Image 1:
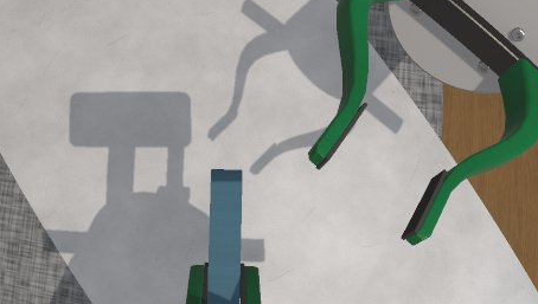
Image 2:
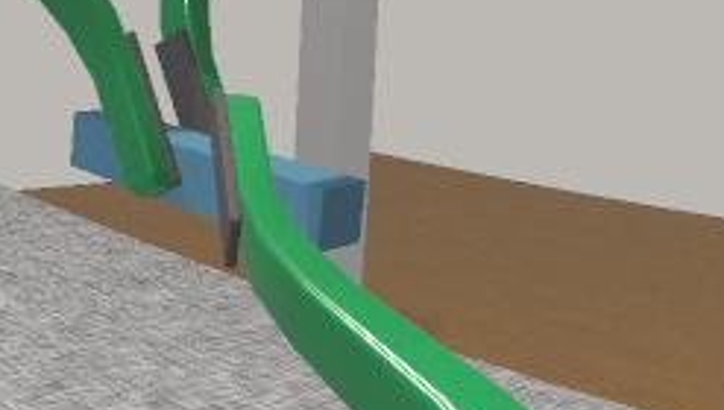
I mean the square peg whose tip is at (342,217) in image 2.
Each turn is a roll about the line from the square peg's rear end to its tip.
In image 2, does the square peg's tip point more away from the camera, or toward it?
Toward
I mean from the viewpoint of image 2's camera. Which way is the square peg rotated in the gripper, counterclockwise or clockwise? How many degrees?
1 degree clockwise
